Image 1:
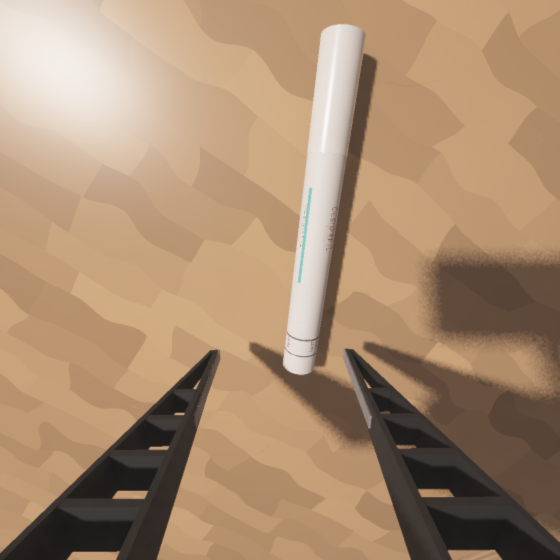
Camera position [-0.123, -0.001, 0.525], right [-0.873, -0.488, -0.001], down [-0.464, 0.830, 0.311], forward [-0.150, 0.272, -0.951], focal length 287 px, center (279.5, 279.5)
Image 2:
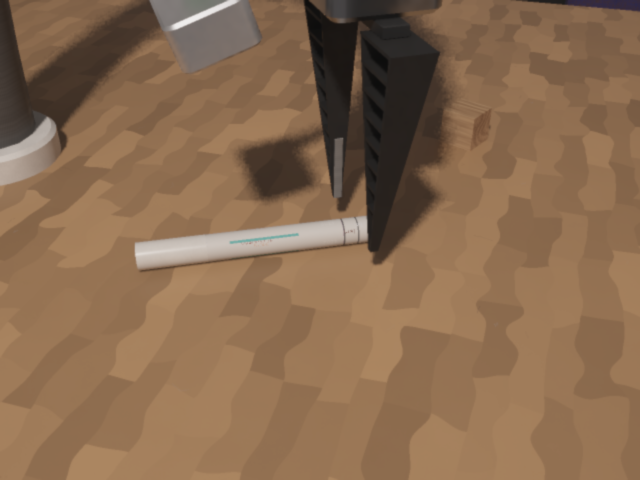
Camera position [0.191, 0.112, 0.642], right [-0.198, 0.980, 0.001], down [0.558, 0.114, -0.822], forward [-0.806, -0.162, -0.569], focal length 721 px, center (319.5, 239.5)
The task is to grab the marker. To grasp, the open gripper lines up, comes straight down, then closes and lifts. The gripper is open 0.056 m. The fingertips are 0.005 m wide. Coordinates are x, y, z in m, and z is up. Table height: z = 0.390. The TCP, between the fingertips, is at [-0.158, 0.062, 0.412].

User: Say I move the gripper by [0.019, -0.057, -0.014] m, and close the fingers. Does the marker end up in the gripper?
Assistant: Yes

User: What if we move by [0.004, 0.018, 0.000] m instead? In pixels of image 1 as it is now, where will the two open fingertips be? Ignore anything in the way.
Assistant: [195, 379] and [314, 378]

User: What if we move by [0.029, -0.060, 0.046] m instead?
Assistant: [178, 213] and [422, 211]
